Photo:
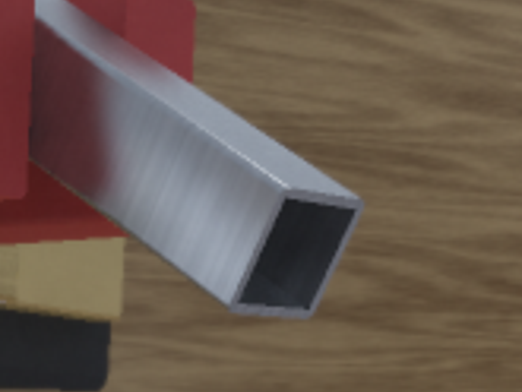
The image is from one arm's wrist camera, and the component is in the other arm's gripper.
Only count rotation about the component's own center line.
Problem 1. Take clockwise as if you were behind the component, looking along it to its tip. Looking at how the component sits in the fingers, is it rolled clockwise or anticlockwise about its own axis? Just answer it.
clockwise
